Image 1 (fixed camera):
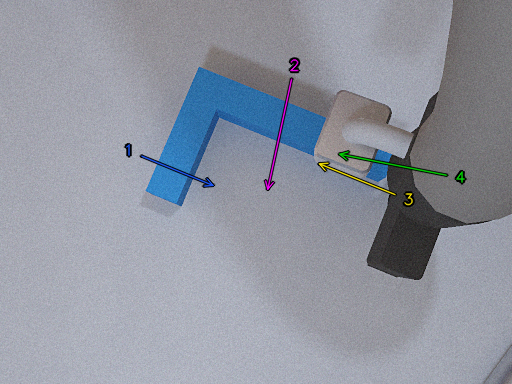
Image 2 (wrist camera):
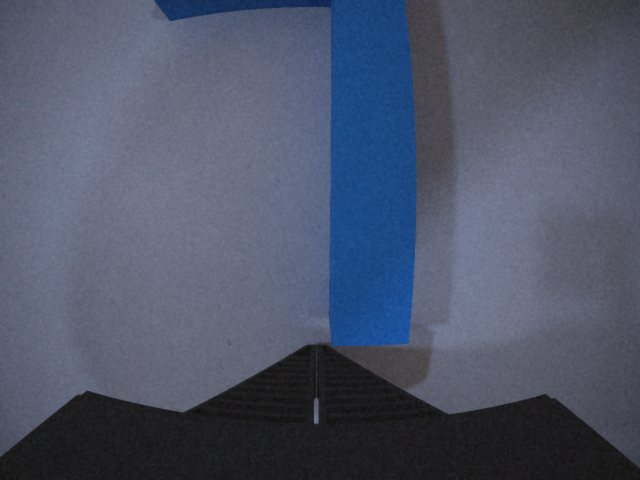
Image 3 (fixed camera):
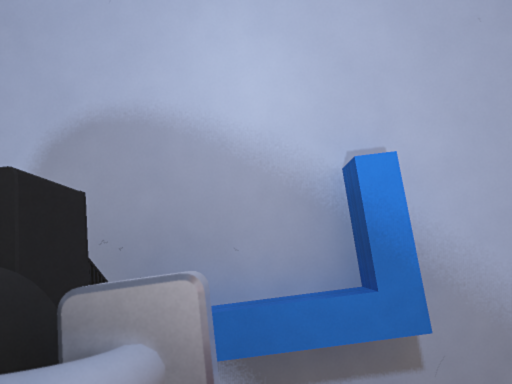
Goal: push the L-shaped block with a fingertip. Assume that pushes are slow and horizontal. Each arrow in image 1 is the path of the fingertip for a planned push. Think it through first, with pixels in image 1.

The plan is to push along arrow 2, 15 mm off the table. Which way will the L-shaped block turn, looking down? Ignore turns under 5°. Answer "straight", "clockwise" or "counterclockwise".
Center of mass: (256, 134)
Path: (291, 78) to (267, 189)
Looking along the push, its line passes 18 mm left of the center of mass.
Pushing on the left turns it clockwise.
Answer: clockwise
